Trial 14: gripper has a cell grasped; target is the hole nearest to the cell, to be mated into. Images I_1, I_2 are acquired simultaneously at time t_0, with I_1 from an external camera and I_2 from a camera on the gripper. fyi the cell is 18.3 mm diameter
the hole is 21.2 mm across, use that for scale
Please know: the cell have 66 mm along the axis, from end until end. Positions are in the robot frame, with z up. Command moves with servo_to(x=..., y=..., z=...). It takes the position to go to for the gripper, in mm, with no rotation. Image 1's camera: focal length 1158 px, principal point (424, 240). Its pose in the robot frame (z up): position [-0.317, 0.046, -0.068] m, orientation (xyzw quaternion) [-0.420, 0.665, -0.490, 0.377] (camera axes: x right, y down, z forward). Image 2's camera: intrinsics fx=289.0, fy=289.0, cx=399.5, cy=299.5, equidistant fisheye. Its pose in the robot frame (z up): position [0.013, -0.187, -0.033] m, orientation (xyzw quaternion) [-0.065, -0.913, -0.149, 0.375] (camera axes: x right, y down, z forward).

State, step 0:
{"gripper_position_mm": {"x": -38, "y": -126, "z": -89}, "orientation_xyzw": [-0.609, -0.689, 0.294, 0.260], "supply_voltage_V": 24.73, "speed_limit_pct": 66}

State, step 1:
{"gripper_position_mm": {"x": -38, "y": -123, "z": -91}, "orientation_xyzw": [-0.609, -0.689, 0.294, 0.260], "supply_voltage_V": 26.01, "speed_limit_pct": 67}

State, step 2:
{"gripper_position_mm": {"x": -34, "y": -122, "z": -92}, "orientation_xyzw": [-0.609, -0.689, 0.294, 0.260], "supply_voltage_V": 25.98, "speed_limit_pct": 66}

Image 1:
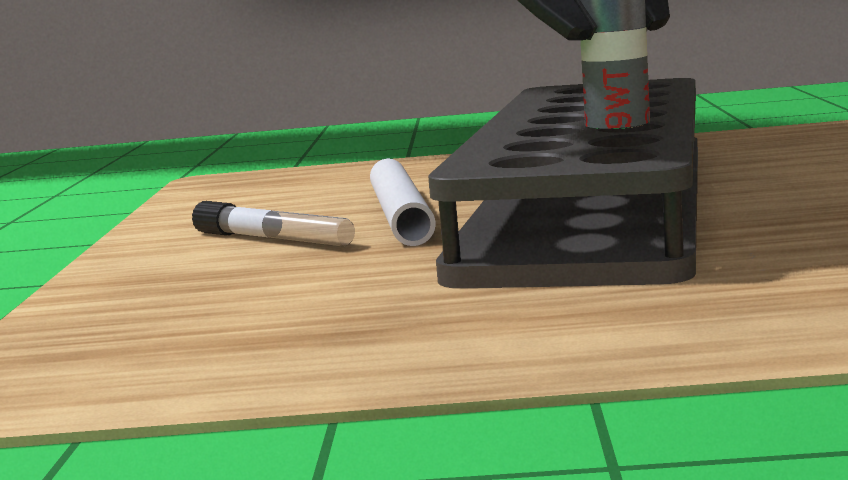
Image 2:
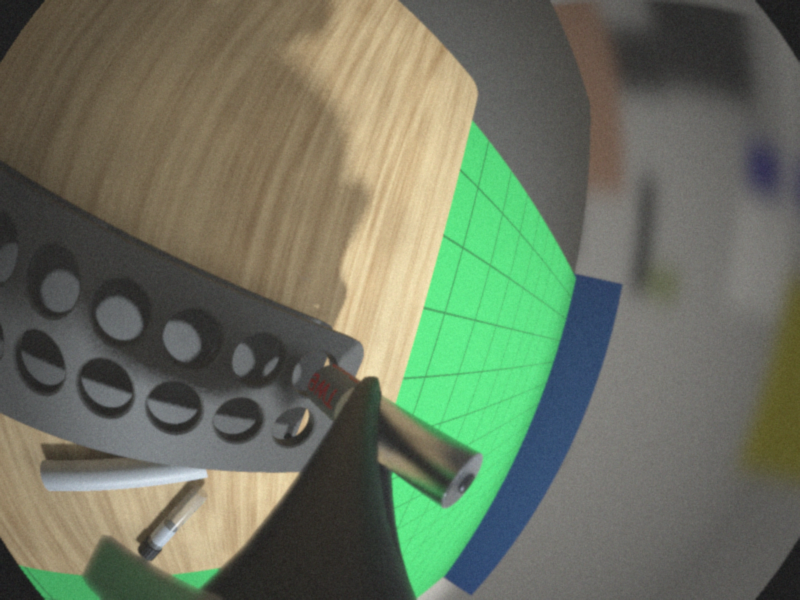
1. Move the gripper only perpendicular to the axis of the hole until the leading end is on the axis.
servo_to(x=-34, y=-122, z=-92)

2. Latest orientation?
[-0.609, -0.689, 0.294, 0.260]

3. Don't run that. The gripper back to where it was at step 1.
servo_to(x=-38, y=-123, z=-91)

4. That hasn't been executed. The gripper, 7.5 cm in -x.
servo_to(x=-109, y=-122, z=-92)
